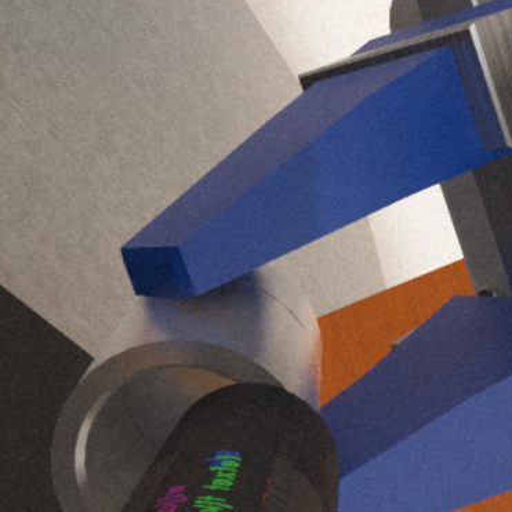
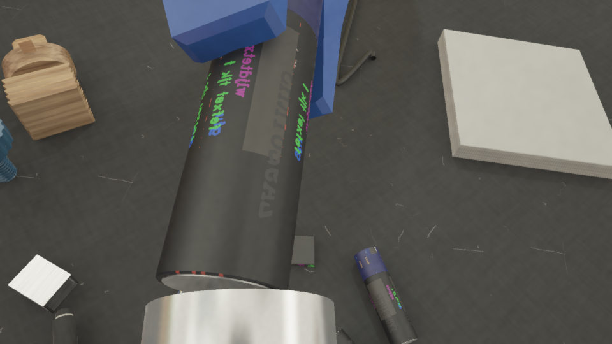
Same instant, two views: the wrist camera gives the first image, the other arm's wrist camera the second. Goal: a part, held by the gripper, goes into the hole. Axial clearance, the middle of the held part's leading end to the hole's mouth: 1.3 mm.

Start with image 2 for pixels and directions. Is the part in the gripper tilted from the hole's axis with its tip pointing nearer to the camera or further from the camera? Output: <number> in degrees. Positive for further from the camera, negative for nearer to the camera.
+2.1
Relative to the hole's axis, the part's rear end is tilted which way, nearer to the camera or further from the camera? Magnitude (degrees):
nearer, 2.1°
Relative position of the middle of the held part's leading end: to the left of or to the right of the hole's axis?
left
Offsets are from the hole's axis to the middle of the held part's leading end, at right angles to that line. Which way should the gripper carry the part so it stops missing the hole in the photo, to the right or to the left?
It should carry it to the right.
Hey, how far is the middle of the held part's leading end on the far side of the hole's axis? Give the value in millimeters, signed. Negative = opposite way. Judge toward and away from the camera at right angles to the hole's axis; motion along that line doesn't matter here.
-6.8
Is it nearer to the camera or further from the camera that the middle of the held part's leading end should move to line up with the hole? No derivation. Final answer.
further
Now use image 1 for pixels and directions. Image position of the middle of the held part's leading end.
(252, 469)
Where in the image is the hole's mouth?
(182, 466)
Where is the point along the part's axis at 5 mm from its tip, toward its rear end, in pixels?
(245, 488)
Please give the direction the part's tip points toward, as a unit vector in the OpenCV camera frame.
[0.05, -0.02, 1.00]
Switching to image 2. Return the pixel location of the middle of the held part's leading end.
(222, 290)
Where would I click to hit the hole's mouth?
(242, 308)
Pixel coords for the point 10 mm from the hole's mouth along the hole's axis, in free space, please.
(244, 245)
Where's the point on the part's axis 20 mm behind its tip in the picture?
(245, 163)
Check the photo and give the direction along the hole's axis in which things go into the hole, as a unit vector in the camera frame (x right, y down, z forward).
[0.04, 0.89, -0.46]
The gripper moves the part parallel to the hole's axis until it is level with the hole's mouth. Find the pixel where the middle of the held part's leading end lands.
(221, 300)
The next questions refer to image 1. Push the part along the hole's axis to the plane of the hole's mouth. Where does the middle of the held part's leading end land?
(253, 462)
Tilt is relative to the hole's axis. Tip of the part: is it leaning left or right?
Right.
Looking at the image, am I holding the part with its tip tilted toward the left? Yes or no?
No
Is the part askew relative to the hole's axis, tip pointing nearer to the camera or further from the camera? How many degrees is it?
further, 7.3°
